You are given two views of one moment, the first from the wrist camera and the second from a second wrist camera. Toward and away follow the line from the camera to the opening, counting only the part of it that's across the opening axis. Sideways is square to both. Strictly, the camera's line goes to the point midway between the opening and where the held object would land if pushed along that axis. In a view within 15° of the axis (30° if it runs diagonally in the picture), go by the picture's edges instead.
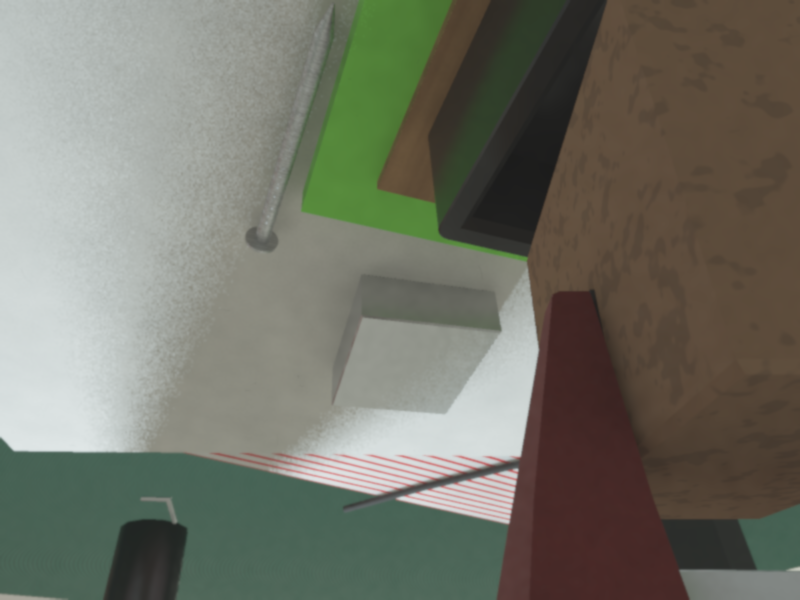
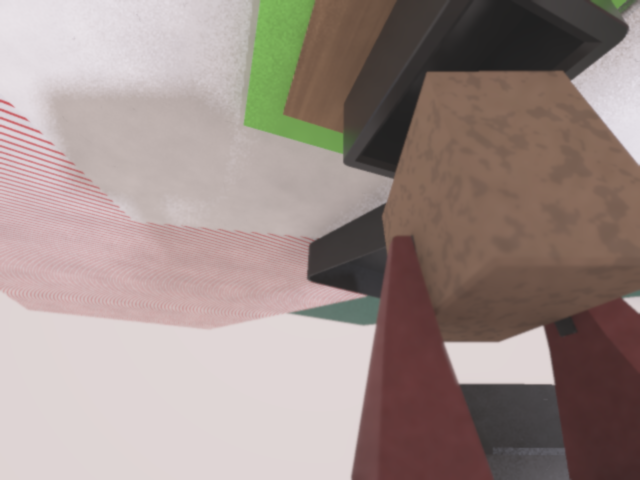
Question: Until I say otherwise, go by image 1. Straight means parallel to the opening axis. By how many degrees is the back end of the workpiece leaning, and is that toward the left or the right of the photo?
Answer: 6°, toward the left.
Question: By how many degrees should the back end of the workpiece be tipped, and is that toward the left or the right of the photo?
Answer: 6°, toward the right.
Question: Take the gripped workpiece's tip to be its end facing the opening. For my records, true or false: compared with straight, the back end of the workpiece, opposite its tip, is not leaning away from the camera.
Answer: False
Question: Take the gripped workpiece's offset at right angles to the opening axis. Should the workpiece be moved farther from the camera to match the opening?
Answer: Yes
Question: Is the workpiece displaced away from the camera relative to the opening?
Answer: No
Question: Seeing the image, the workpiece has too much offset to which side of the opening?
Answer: The right
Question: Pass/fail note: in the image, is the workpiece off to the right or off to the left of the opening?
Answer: Off to the right
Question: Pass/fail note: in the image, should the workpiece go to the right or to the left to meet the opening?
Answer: To the left
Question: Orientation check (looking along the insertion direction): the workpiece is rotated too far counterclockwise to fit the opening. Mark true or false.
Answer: True
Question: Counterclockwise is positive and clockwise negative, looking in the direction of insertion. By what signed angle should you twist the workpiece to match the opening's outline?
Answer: -20°
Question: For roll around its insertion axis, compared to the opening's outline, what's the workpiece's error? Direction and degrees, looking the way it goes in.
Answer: Counterclockwise 20°
